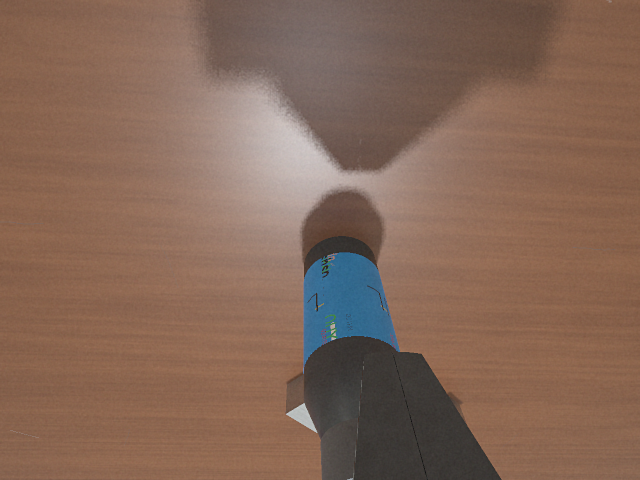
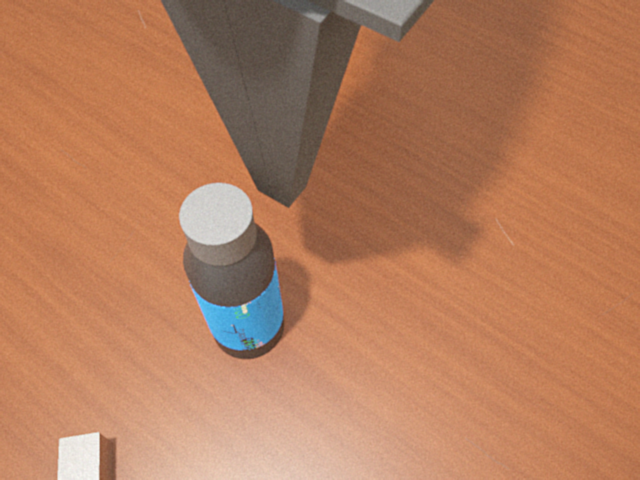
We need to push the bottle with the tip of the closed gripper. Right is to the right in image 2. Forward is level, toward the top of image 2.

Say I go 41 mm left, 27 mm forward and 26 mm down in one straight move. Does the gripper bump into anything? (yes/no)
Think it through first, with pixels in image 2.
Path of the gripper's tip: (282, 191) to (204, 176)
Height above the table: 93 mm to 67 mm
Nothing is in the way.
Answer: no
